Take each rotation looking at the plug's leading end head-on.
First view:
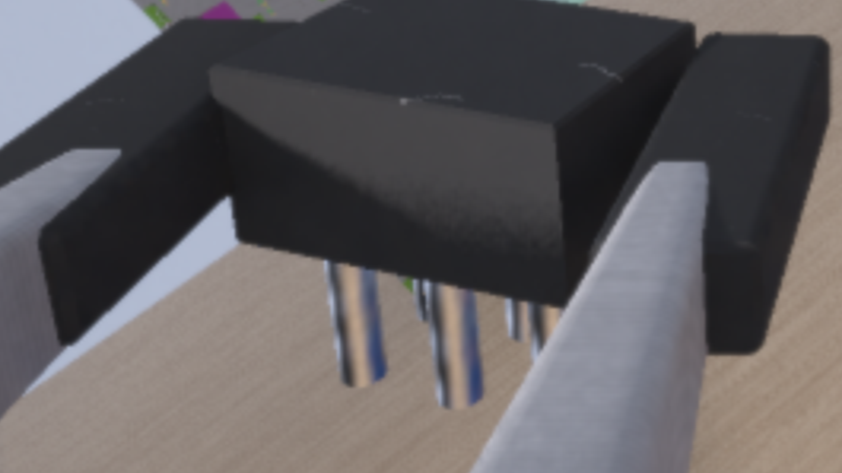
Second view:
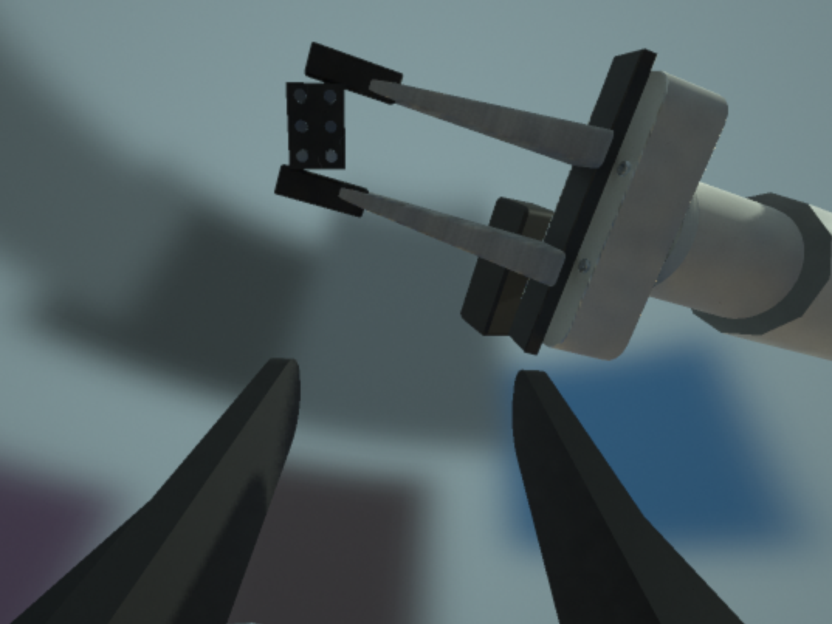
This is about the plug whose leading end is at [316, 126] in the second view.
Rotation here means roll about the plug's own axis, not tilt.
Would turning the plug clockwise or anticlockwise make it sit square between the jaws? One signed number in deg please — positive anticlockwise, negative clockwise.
-17
